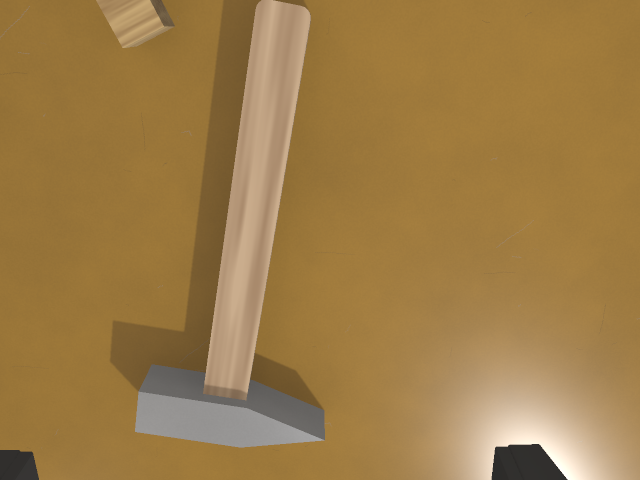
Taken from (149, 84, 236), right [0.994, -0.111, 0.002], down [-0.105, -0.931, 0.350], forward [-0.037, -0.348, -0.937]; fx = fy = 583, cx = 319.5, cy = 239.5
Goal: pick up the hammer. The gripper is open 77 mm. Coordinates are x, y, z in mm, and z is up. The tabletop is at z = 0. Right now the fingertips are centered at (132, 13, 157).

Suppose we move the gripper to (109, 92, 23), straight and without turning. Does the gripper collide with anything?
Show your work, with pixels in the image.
Path of the gripper's tip: (265, 475) to (199, 11)
Height above the table: 157 mm to 23 mm
Nothing is in the way.
Answer: No.

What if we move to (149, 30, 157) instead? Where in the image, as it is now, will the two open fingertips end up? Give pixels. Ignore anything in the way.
(110, 385) and (592, 380)

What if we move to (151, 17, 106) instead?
(199, 312) and (508, 308)

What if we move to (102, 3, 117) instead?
(1, 402) and (318, 399)

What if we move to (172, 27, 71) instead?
(287, 218) and (545, 215)
